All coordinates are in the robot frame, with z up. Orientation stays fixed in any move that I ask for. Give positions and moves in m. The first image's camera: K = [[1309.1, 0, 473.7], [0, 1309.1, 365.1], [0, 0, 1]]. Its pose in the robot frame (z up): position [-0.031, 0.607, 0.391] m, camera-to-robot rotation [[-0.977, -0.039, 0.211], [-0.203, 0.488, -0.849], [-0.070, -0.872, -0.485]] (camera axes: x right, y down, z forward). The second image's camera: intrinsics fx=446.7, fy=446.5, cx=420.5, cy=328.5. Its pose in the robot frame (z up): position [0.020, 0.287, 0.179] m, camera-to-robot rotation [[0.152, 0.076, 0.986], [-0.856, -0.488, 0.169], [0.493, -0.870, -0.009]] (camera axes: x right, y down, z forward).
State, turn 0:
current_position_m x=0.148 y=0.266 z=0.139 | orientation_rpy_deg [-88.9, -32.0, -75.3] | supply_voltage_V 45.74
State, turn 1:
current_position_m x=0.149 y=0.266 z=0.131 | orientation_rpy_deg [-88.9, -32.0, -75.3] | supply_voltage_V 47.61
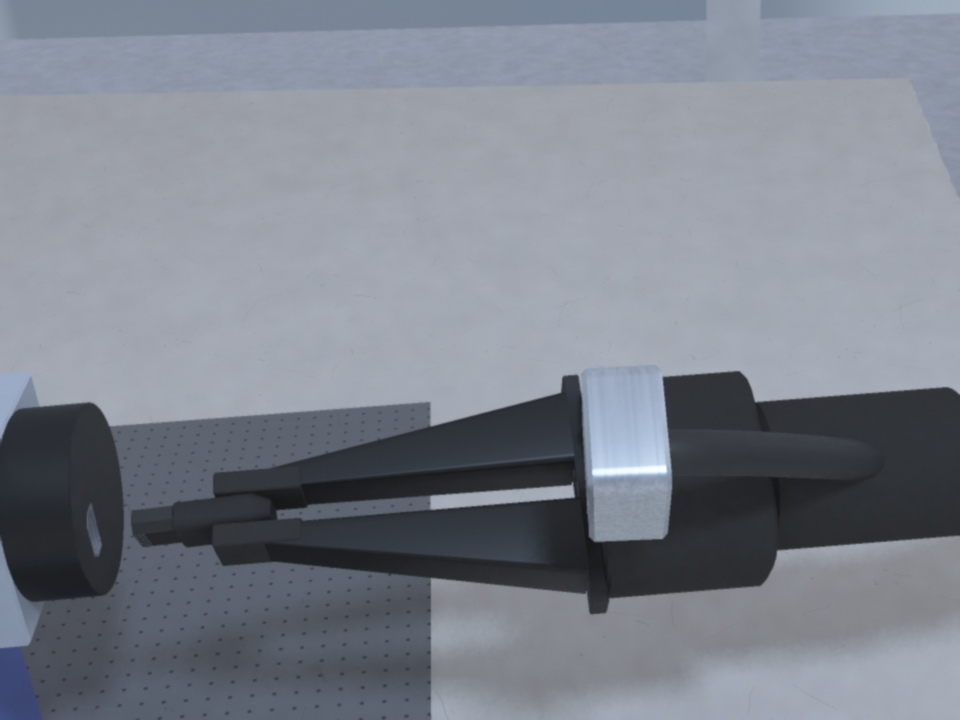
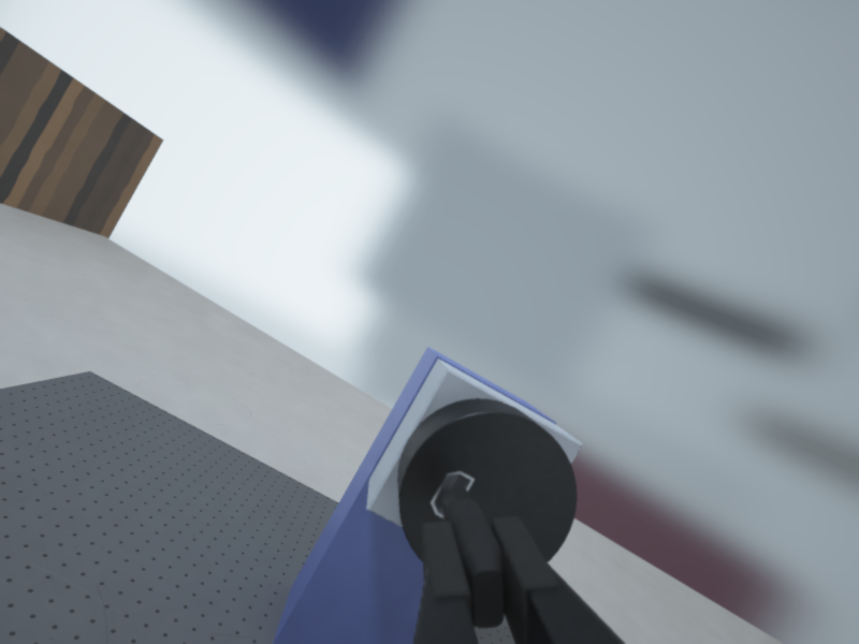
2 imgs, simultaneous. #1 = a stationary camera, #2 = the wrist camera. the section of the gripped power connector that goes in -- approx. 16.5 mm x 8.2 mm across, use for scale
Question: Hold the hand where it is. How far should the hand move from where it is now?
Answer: x=0.000 y=0.000 z=0.000
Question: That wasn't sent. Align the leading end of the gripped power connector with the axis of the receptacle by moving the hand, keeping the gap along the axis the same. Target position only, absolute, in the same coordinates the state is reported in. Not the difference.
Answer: x=0.149 y=0.265 z=0.131
